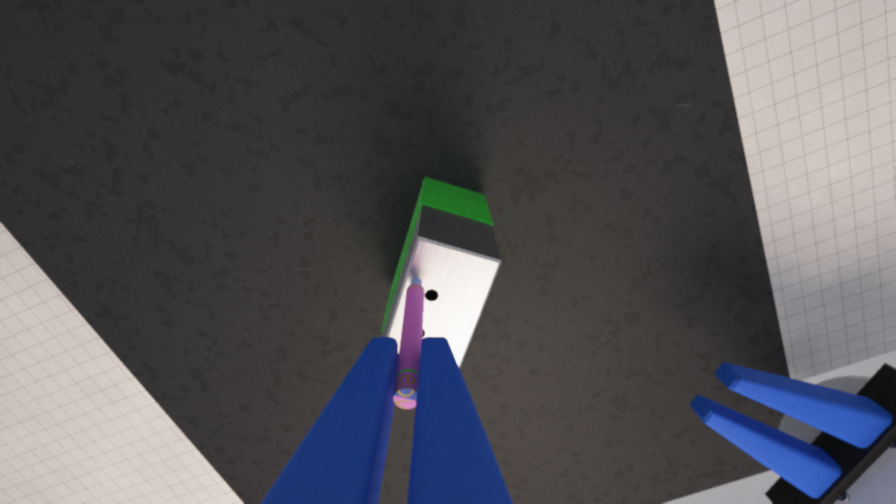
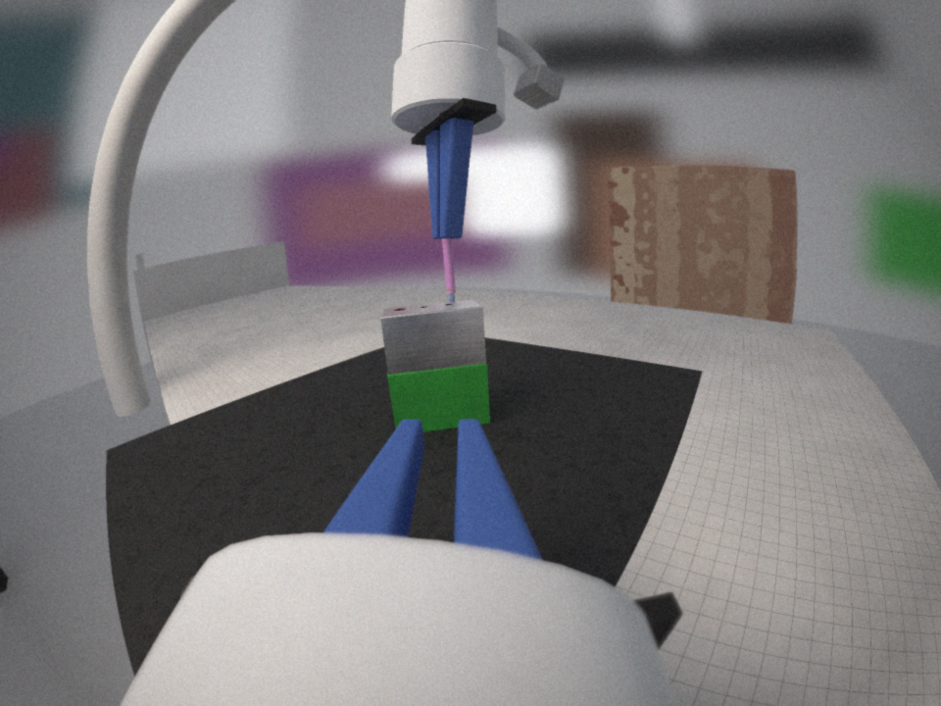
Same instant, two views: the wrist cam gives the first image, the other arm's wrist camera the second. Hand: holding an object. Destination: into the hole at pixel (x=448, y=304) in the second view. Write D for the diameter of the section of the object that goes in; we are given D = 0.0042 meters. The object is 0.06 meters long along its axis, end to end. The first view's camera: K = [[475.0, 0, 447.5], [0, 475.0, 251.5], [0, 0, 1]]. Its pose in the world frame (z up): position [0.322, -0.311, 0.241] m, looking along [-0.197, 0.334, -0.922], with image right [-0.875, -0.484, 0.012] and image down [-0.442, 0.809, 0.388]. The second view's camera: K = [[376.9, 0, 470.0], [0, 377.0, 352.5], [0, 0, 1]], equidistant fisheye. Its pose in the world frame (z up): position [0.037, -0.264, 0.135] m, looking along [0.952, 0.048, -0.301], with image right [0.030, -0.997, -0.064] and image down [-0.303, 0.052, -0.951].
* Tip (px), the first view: [416, 282]
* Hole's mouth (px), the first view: [431, 295]
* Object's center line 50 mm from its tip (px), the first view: [408, 373]
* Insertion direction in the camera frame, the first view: [-0.01, -0.39, 0.92]
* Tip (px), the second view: [452, 302]
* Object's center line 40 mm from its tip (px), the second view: [447, 244]
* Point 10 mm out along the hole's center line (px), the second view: [447, 289]
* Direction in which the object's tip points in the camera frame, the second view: [0.07, 0.95, 0.32]
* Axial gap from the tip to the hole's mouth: 0 mm
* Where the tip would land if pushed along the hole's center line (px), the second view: [452, 302]
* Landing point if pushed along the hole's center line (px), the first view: [416, 282]
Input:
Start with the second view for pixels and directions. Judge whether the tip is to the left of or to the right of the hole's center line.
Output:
Right
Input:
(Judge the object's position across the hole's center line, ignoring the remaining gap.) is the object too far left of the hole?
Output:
no
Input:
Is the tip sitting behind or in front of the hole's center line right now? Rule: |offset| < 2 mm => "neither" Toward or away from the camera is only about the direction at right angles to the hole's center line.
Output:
Behind
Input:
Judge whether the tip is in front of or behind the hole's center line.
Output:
Behind
